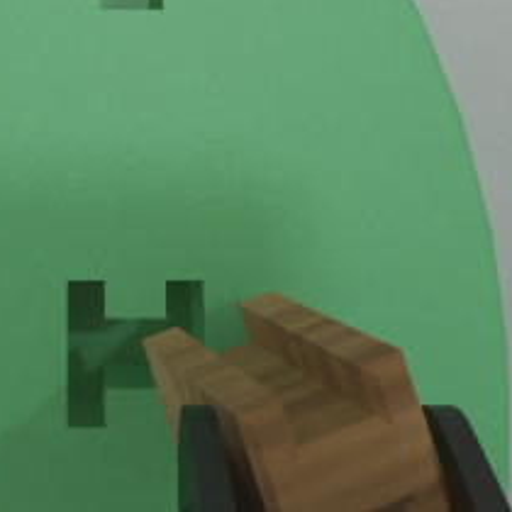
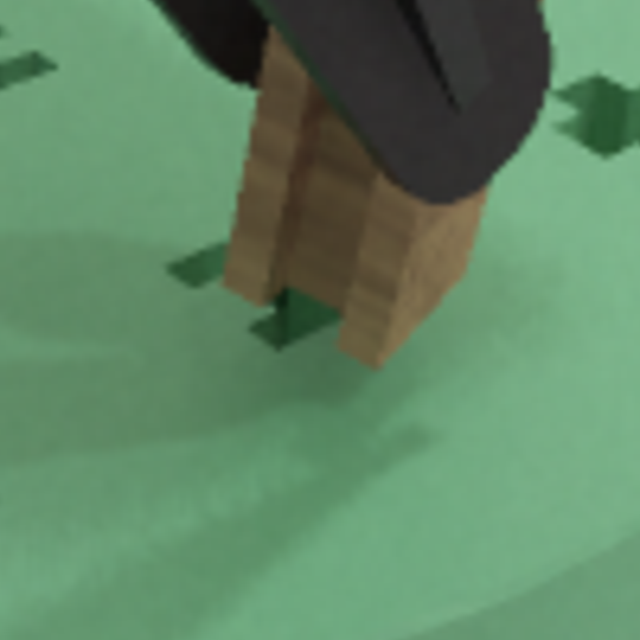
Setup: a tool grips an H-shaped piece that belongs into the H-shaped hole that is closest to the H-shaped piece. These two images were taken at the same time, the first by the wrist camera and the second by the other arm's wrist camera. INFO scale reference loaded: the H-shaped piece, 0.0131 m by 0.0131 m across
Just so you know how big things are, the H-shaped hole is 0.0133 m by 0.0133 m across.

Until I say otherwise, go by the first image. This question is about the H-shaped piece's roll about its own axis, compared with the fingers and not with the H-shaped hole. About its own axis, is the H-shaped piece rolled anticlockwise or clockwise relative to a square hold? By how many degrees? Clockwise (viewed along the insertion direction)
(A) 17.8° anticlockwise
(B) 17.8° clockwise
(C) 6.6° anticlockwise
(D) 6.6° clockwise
A
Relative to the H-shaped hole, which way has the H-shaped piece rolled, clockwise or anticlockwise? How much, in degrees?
Anticlockwise, 17.8°
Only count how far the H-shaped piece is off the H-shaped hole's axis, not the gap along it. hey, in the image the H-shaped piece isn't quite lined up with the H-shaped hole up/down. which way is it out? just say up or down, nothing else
down
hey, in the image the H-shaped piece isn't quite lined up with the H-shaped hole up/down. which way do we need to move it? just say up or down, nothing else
up
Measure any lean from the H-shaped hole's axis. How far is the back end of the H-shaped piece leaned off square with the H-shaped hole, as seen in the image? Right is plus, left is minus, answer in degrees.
9.4°
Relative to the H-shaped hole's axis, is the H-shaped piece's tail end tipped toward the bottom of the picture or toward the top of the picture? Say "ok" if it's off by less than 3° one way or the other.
ok
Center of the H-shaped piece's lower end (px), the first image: (227, 383)
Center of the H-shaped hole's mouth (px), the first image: (136, 353)
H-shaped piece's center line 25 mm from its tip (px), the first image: (331, 462)
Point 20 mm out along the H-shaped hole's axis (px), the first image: (153, 402)
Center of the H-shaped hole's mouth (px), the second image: (284, 277)
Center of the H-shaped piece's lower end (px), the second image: (342, 288)
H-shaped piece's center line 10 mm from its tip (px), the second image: (367, 183)
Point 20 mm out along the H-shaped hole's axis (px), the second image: (300, 45)
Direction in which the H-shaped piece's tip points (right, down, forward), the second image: [-0.17, 0.72, 0.67]
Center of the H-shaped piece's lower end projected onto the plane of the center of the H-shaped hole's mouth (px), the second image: (338, 336)
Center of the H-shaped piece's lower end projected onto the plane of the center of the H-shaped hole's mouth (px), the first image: (220, 373)
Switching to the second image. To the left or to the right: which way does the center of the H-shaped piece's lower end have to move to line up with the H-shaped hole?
Left
